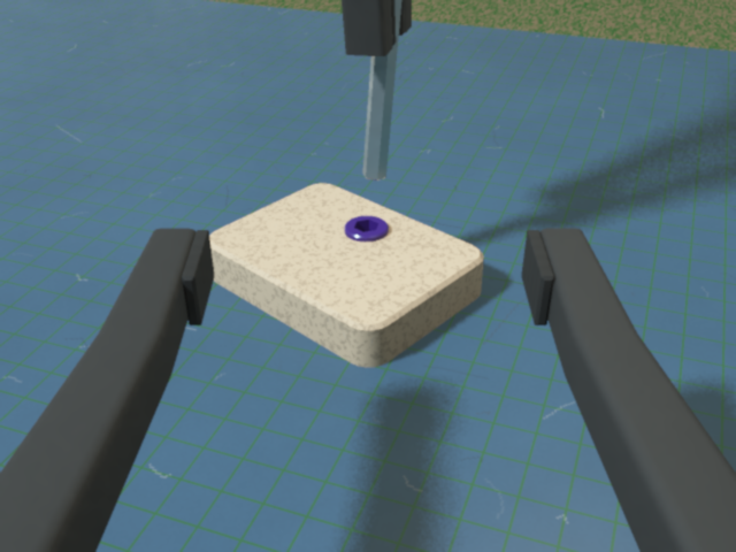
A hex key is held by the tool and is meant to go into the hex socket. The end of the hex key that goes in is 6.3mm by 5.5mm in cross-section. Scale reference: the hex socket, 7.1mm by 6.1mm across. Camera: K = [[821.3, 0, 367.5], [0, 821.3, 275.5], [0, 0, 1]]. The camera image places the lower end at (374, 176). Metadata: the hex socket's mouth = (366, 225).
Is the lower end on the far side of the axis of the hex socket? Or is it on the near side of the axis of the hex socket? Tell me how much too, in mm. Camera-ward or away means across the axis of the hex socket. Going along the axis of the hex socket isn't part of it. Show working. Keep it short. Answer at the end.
Lower end at (374, 176), hex socket at (366, 225)
Gap along the axis ≈ 15.8 mm
Pushed straight in, it lands at (374, 229)
Its miss has a component of 4.1 px to the near side
Scale that way ≈ 1.87 px/mm
Offset = 4.1 / 1.87 = 2.2 mm
Answer: Near side, 2.2 mm

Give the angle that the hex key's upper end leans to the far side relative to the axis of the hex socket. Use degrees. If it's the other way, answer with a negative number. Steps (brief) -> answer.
Lower end at (374, 176)
20 mm back along its center line: (380, 100)
If it were straight, that would be at (373, 102)
The difference has a component of 2.7 px to the far side
At about 1.53 px/mm, that's 2.7 / 1.53 = 1.8 mm
Its upper end leans asin(1.8 / 20) = 5° that way, so its lower end points to the near side
Answer: 5

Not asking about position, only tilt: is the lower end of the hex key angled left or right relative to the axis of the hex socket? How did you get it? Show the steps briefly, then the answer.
Lower end at (374, 176)
20 mm back along its center line: (380, 100)
If it were straight, that would be at (373, 102)
The difference has a component of 6.8 px right
At about 4.08 px/mm, that's 6.8 / 4.08 = 1.7 mm
Its upper end leans asin(1.7 / 20) = 5° that way, so its lower end points left
Answer: Left

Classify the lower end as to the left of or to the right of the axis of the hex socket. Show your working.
Lower end at (374, 176), hex socket at (366, 225)
Gap along the axis ≈ 15.8 mm
Pushed straight in, it lands at (374, 229)
Its miss has a component of 8.3 px right
Scale that way ≈ 3.72 px/mm
Offset = 8.3 / 3.72 = 2.2 mm
Answer: Right

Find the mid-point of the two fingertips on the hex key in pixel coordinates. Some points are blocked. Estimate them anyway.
(380, 39)

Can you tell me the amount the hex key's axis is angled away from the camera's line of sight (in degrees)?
69°

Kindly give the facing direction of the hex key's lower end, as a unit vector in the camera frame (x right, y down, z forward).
[-0.07, 0.88, 0.47]

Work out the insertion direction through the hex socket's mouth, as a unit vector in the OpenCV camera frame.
[0.01, 0.83, 0.55]
